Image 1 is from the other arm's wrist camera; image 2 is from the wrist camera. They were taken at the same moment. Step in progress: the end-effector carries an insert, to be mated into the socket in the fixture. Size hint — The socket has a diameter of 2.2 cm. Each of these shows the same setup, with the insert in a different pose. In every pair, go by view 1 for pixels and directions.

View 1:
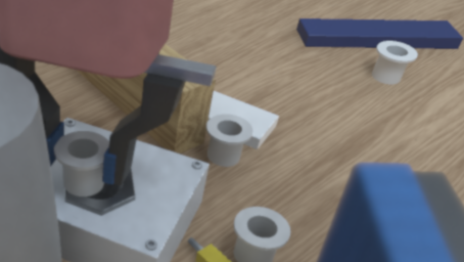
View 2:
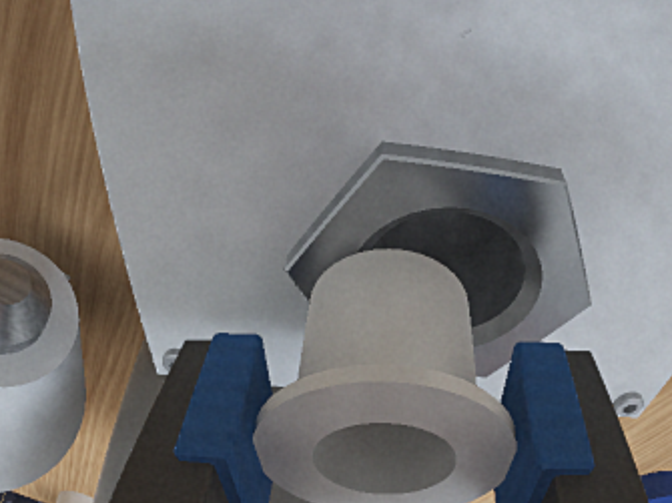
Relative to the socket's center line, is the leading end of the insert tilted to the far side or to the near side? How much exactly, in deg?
1 degree to the near side
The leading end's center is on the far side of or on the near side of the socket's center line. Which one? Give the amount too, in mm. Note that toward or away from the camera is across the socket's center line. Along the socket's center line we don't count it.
1.0 mm to the near side
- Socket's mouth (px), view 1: (99,182)
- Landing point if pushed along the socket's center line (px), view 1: (83,183)
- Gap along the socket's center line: 0.8 mm

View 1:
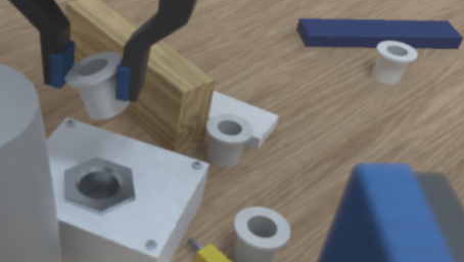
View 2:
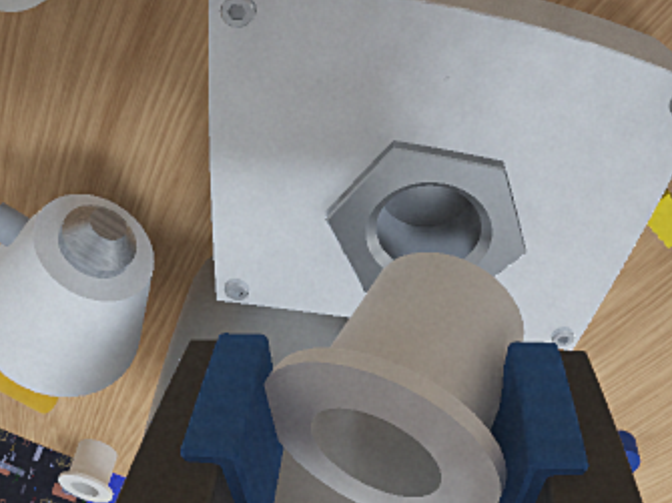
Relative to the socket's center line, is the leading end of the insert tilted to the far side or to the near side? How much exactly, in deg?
7 degrees to the near side
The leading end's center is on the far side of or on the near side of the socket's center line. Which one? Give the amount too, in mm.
14.8 mm to the far side
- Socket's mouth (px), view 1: (99,182)
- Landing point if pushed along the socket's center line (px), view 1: (107,164)
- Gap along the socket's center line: 38.6 mm

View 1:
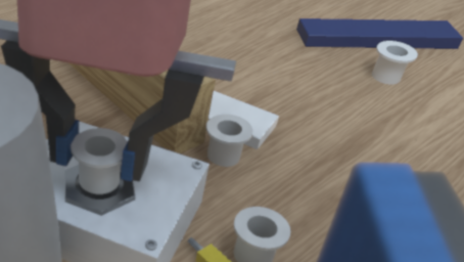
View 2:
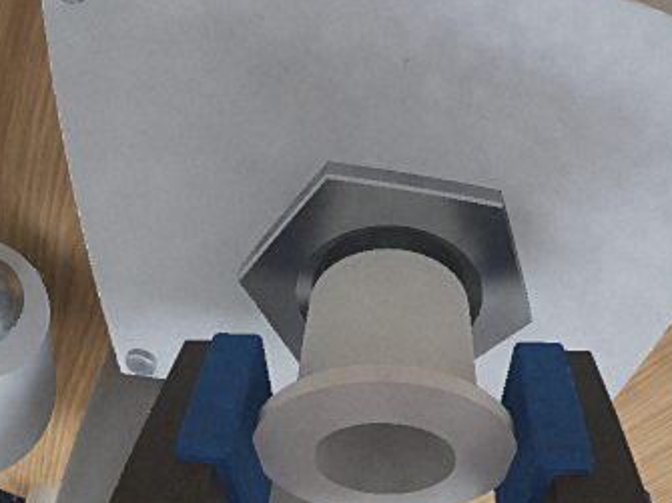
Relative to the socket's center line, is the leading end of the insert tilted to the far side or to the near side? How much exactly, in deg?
0 degrees
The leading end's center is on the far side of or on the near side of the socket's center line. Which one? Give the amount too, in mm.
0.0 mm
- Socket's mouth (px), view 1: (99,182)
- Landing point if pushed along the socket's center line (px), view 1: (99,182)
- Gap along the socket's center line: 2.0 mm

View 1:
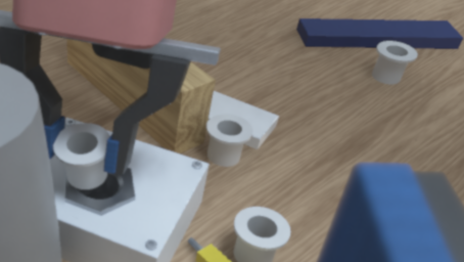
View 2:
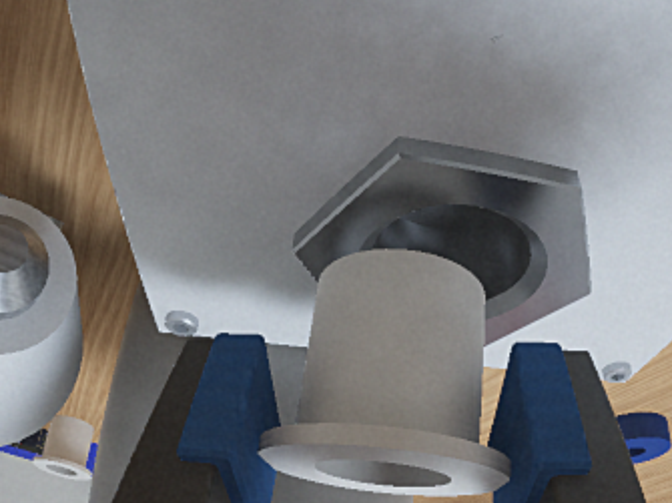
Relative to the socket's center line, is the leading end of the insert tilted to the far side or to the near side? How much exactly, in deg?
5 degrees to the far side
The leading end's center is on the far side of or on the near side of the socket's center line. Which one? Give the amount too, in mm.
2.2 mm to the far side
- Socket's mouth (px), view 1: (99,182)
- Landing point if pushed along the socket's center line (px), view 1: (87,179)
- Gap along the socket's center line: 4.1 mm
